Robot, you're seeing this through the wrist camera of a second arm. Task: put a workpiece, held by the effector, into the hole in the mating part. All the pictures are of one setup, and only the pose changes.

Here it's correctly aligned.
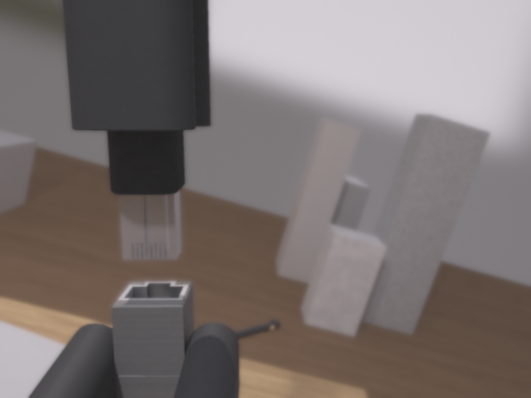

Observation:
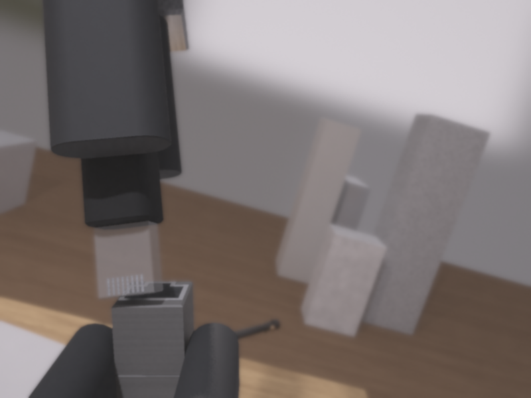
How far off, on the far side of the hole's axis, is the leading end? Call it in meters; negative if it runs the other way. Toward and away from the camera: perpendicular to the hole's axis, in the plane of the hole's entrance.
-0.0056

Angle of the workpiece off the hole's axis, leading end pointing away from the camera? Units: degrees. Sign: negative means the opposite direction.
-20.0

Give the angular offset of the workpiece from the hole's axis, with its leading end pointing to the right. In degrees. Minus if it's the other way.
+1.7

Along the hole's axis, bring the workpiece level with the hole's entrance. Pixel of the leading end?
(132, 304)

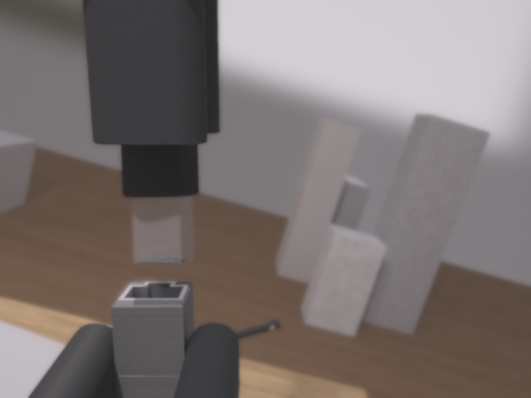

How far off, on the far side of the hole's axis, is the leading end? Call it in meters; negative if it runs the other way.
+0.0017

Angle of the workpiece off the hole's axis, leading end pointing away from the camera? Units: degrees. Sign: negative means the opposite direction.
-7.9

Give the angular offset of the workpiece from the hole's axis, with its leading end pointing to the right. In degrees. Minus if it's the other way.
-0.6

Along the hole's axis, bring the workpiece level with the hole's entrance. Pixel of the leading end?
(165, 288)

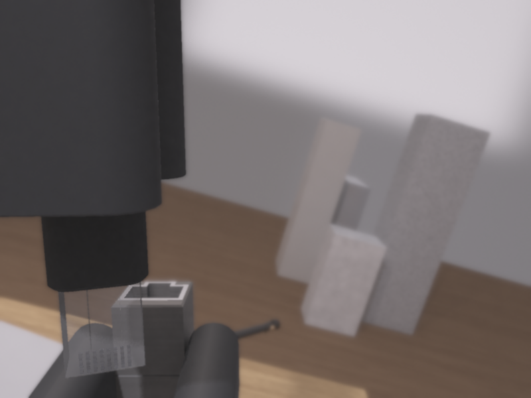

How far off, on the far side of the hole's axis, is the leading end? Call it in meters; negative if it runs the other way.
-0.0285

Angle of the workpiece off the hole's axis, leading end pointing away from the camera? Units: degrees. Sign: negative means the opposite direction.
0.0

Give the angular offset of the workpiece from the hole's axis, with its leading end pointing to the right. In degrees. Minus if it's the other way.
0.0

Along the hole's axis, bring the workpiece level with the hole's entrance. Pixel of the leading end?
(106, 363)

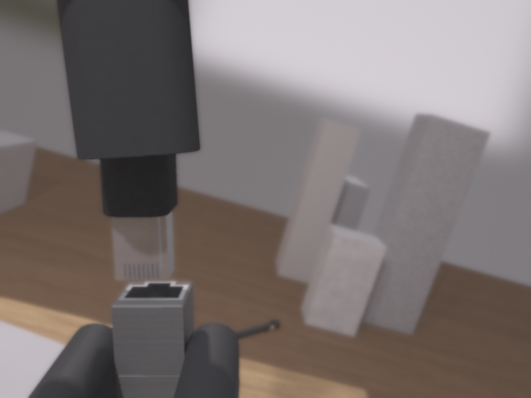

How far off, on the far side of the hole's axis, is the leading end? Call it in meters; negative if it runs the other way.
+0.0006

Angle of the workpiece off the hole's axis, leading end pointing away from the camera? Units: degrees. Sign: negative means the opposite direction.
0.0

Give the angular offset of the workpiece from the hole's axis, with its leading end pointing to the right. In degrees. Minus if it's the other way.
0.0

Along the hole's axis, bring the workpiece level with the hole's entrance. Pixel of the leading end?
(146, 292)

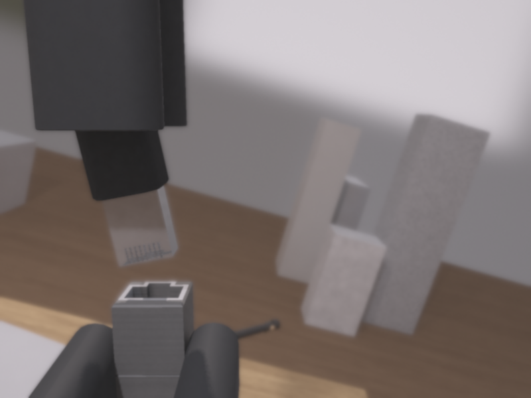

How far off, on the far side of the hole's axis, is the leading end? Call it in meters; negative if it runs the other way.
-0.0025

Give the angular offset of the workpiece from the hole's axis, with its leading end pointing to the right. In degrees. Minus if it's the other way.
+10.3

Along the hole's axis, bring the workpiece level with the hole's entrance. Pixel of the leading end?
(151, 296)

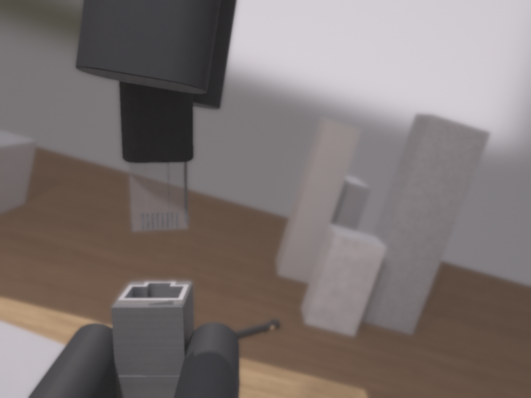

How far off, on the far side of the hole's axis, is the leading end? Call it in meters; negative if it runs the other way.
-0.0018

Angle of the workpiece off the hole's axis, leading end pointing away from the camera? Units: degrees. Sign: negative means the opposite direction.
+2.8

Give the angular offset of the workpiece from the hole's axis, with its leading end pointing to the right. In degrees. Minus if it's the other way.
-0.8

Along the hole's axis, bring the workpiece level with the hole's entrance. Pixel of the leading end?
(162, 294)

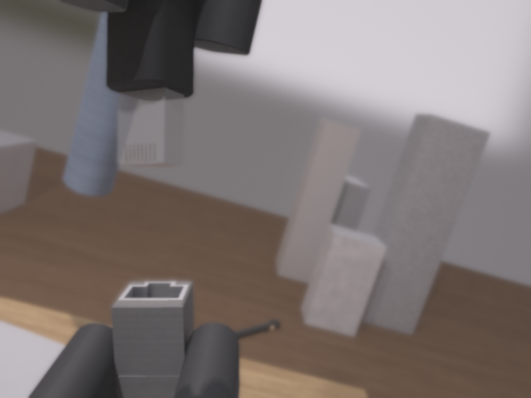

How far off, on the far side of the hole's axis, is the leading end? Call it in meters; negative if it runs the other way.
-0.0039

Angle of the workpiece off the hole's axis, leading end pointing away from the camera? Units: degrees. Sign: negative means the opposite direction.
-10.1

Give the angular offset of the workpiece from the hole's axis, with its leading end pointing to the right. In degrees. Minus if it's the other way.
-3.2

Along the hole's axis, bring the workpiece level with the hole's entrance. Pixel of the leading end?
(156, 298)
